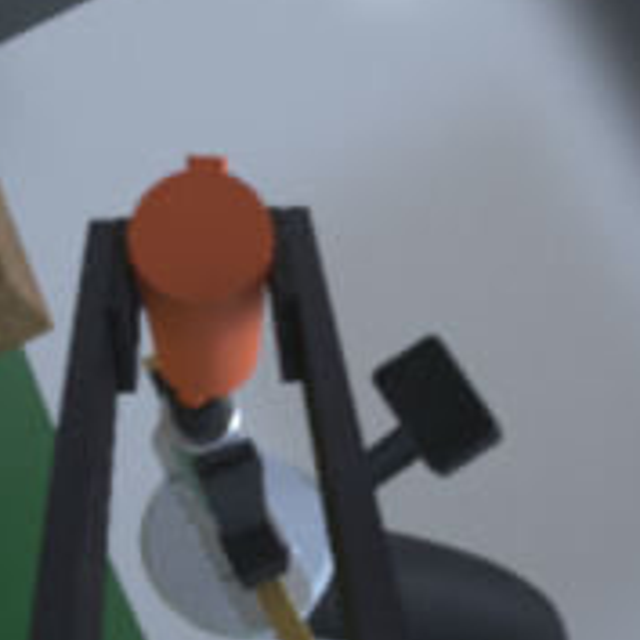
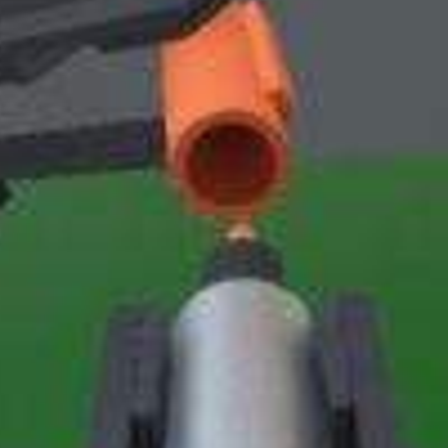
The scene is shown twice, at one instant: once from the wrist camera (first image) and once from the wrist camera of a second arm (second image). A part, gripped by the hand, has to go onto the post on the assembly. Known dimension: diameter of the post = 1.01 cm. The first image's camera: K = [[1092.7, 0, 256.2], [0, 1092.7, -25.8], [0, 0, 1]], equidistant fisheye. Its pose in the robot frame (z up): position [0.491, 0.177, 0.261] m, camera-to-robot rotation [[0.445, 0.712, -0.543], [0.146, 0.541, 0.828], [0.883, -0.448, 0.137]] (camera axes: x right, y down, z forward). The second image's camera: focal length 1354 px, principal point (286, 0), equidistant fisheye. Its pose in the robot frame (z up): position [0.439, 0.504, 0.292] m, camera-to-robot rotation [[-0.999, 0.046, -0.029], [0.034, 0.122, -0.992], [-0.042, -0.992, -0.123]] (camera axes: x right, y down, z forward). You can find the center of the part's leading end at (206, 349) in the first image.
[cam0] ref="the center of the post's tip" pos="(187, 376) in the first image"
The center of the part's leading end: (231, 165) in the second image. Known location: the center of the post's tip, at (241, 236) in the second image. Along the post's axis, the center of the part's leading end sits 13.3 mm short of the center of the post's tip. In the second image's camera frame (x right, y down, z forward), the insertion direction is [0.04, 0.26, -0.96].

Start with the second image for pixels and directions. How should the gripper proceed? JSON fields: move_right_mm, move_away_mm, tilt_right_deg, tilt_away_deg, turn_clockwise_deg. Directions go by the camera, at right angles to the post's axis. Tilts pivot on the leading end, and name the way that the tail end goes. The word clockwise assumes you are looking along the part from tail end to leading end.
{"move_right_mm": 1.2, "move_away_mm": 3.7, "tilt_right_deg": 4, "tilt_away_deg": 1, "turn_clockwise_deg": 0}
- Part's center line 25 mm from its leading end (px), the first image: (204, 302)
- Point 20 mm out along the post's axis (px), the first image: (177, 340)
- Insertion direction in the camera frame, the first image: [0.02, 0.60, 0.80]
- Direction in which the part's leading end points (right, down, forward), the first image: [-0.03, 0.56, 0.83]
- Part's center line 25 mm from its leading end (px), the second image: (219, 97)
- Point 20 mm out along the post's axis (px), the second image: (240, 172)
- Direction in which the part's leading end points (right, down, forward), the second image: [0.11, 0.28, -0.95]
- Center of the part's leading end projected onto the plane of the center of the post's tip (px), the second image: (231, 208)
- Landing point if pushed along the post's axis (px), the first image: (211, 372)
